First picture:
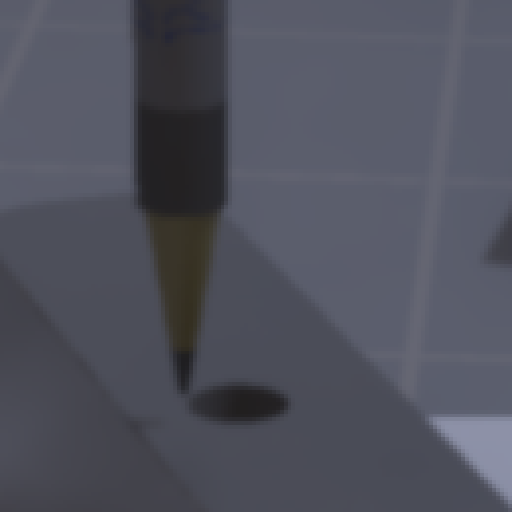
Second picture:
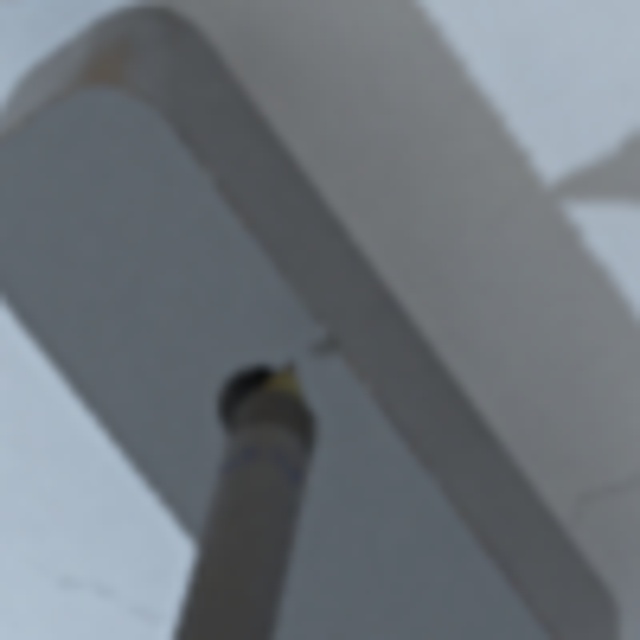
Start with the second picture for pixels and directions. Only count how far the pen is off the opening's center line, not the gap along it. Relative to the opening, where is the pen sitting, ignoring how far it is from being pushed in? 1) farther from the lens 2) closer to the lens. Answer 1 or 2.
2
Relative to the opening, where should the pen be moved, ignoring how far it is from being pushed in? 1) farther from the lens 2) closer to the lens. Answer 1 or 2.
1
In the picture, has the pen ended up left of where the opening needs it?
No
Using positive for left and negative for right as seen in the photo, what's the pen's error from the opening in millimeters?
-1.6 mm
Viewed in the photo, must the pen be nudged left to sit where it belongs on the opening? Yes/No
Yes
